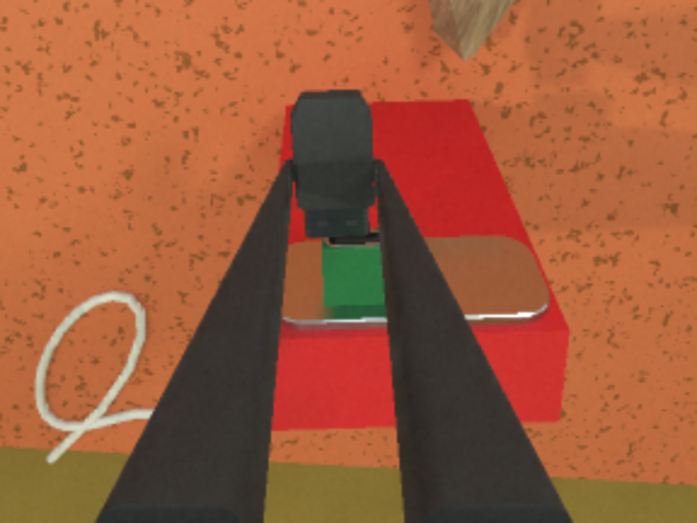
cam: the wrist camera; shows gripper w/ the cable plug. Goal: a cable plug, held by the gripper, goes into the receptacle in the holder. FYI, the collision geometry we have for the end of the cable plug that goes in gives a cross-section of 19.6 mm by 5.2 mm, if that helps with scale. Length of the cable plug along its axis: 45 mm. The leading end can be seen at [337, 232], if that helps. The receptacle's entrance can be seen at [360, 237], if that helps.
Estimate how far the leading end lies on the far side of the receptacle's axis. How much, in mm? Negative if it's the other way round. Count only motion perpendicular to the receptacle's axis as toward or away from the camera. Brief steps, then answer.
Leading end at [337, 232], receptacle at [360, 237]
Gap along the axis ≈ 4.0 mm
Pushed straight in, it lands at [337, 243]
Its miss has a component of 4.9 px closer to the camera
Scale that way ≈ 2.19 px/mm
Offset = 4.9 / 2.19 = 2.2 mm
Final answer: -2.2
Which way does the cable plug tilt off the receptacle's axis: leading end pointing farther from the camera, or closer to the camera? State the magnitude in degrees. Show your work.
If it were straight, the cable plug would be seen about 52° from end-on
It's seen about 54° from end-on
Its rear end leans 54 - 52 = 2° farther from the camera, so its leading end points closer to the camera
Final answer: Closer, 2°
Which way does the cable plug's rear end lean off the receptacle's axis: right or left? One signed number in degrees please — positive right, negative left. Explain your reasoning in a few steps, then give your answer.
Leading end at [337, 232]
30 mm back along its center line: [332, 143]
If it were straight, that would be at [334, 144]
The difference has a component of 2.3 px left
At about 3.48 px/mm, that's 2.3 / 3.48 = 0.7 mm
Its rear end leans asin(0.7 / 30) = 1° that way, so its leading end points right
Final answer: -1
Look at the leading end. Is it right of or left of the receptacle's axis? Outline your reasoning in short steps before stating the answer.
Leading end at [337, 232], receptacle at [360, 237]
Gap along the axis ≈ 4.0 mm
Pushed straight in, it lands at [337, 243]
Its miss has a component of 22.6 px left
Scale that way ≈ 3.28 px/mm
Offset = 22.6 / 3.28 = 6.9 mm
Final answer: Left
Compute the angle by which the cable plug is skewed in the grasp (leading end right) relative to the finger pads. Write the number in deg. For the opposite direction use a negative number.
3
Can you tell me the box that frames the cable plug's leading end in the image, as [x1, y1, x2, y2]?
[305, 225, 370, 238]
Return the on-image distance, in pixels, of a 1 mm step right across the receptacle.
3.3
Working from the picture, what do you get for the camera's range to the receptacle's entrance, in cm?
21.6 cm
